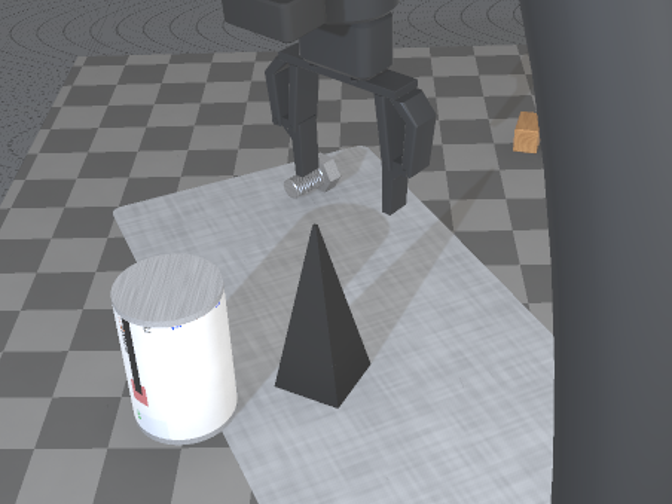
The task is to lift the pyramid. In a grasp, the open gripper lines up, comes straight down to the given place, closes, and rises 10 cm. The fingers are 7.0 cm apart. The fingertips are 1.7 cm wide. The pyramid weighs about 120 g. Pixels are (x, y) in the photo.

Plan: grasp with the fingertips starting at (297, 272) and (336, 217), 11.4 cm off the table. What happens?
It's held firmly, and lifts cleanly.
